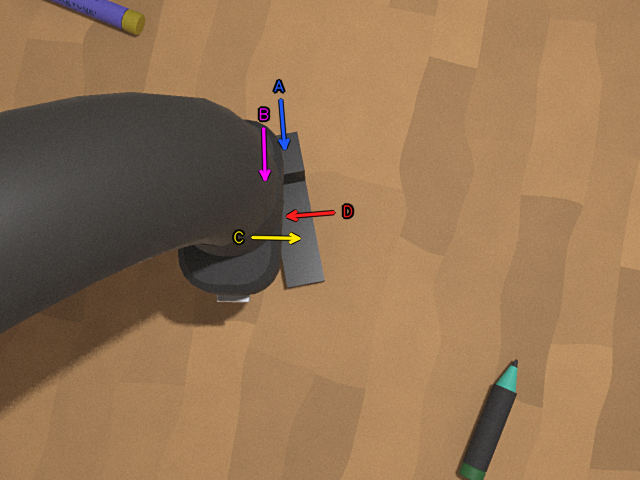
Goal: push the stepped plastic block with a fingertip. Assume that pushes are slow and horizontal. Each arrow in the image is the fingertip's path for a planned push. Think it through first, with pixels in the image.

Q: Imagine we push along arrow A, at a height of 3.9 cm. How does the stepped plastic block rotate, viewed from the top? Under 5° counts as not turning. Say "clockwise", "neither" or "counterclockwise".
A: Center of mass: [289, 194]
Path: [280, 100] to [284, 148]
The line of the push goes through the center of mass.
That leaves almost no lever to turn it.
Answer: neither
